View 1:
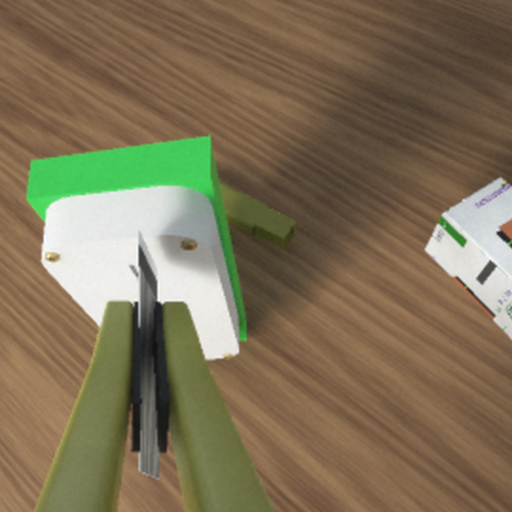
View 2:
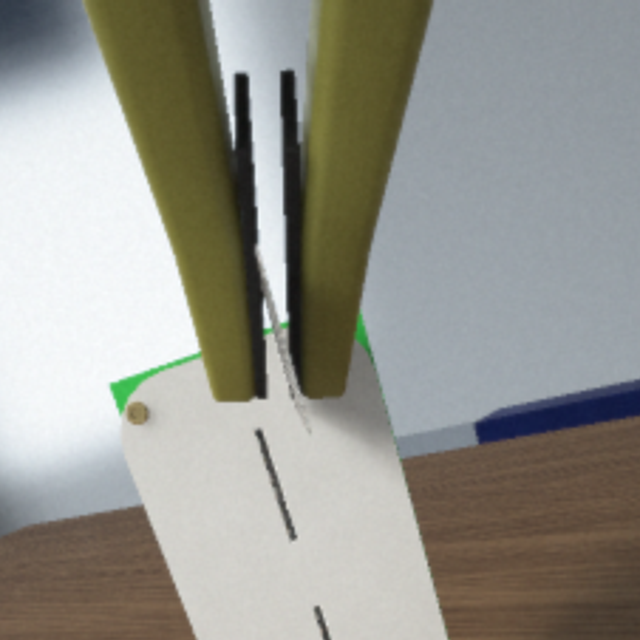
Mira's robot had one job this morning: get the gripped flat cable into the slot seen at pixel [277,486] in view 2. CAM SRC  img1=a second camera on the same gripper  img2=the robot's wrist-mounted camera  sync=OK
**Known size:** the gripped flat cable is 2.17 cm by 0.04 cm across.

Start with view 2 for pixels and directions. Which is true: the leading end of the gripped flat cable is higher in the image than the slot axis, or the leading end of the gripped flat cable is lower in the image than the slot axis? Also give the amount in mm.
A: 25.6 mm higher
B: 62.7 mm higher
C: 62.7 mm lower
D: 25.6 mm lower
A
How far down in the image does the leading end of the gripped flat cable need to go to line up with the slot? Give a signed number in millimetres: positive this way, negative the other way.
25.6
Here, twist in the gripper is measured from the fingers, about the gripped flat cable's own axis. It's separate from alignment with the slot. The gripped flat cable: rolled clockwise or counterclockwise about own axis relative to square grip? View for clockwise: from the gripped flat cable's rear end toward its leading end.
Counterclockwise
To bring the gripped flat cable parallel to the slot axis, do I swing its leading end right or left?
Right
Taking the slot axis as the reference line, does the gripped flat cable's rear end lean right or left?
Right
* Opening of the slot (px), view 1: (140, 280)
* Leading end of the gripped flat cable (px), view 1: (148, 250)
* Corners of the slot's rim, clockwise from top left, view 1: (129, 264), (133, 264), (150, 294), (146, 294)
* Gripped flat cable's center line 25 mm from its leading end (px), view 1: (149, 339)
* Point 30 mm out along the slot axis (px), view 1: (136, 373)
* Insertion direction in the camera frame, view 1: [0.04, -0.94, 0.34]
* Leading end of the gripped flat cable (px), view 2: (278, 346)
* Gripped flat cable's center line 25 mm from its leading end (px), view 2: (280, 345)
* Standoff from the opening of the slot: 2.9 mm
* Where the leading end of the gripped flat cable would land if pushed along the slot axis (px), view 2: (278, 345)
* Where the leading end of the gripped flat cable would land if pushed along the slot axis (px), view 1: (148, 241)
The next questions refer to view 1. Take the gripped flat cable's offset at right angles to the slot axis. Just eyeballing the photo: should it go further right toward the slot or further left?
It should go further left.
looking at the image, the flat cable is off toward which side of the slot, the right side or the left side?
the right side
